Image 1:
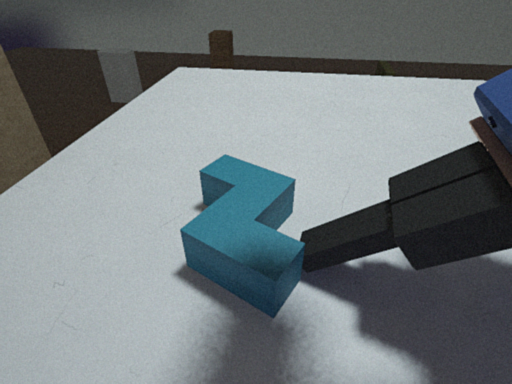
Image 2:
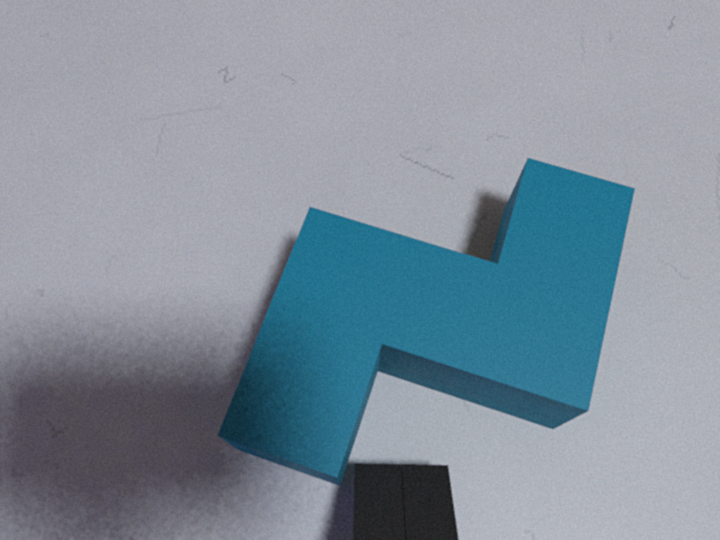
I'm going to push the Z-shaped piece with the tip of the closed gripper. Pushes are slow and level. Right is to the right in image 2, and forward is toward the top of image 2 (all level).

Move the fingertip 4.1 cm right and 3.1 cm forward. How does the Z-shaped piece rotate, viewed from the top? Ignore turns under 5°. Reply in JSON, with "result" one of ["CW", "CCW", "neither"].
{"result": "CCW"}
